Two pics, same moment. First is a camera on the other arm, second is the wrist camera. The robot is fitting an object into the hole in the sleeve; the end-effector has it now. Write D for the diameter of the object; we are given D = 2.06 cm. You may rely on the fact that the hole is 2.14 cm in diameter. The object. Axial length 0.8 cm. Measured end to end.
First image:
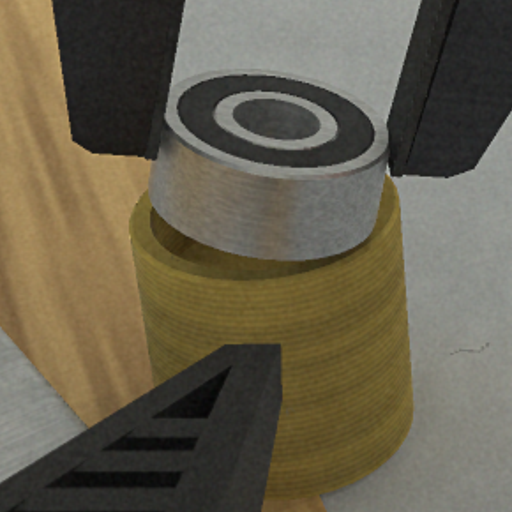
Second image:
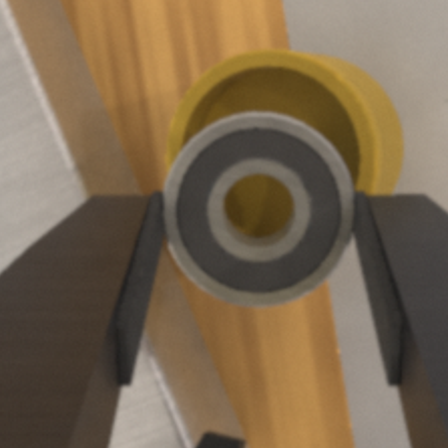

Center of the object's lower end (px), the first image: (263, 199)
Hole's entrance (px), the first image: (264, 206)
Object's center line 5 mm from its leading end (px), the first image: (271, 150)
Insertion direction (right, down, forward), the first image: [0.05, 0.87, 0.49]
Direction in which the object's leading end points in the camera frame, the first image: [-0.19, 0.88, 0.43]
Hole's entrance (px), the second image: (268, 158)
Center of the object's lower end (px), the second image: (258, 203)
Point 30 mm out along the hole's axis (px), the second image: (191, 180)
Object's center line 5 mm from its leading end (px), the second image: (258, 207)
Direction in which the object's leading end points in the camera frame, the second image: [0.02, -0.03, 1.00]
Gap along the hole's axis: 3.6 mm
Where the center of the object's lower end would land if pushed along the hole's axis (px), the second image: (266, 199)
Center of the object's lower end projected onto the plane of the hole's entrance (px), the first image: (267, 233)

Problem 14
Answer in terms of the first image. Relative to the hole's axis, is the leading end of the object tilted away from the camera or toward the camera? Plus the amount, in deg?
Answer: Toward, 1.2°

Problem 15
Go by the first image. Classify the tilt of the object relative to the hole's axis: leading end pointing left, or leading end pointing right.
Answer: Left

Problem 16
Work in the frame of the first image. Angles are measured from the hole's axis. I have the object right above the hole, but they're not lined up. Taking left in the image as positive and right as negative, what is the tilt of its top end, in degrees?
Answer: -14.0°

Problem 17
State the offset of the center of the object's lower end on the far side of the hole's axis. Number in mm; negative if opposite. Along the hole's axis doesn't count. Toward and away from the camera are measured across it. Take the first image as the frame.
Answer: -4.8

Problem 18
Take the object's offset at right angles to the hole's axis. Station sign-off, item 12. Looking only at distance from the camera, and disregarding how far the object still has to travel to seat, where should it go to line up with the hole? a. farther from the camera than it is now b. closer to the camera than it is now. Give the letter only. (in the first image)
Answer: a

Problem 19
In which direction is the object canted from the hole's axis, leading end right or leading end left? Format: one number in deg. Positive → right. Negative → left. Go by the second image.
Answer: -14.0

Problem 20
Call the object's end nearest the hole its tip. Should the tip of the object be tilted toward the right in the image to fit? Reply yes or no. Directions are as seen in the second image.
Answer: yes

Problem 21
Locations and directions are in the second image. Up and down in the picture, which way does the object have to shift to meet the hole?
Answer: Up
